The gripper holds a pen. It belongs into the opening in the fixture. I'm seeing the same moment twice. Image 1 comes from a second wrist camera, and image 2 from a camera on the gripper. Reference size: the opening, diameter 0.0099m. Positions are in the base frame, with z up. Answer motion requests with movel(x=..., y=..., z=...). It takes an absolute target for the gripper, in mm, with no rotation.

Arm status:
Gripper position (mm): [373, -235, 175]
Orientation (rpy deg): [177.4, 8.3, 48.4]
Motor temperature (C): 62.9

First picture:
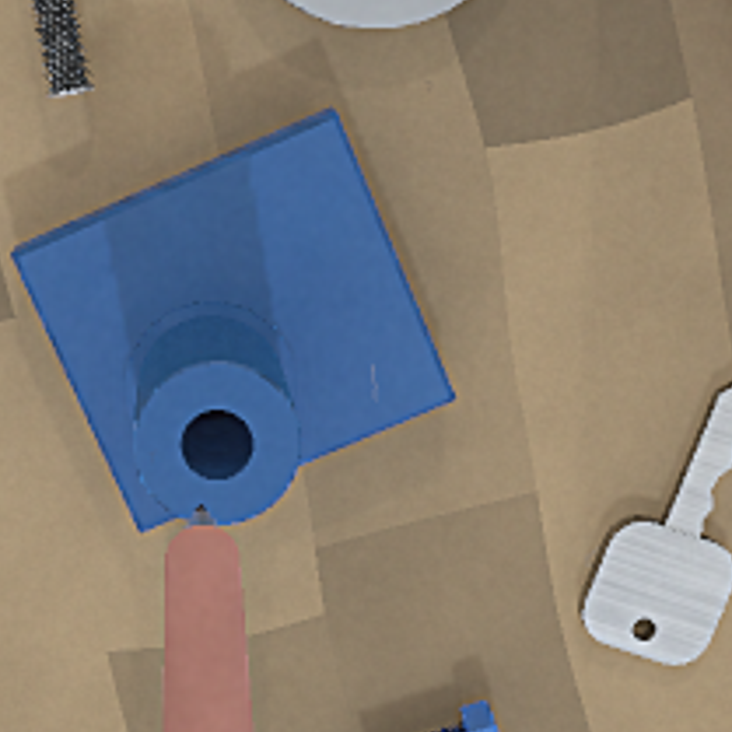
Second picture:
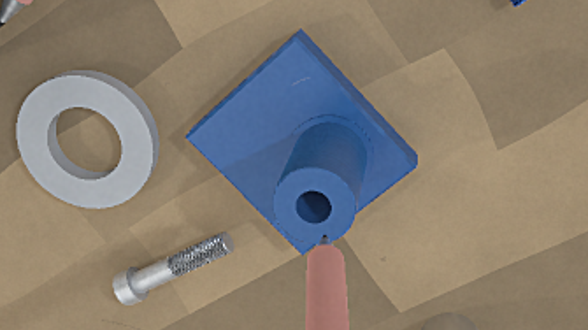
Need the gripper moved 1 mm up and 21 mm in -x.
movel(x=352, y=-235, z=176)
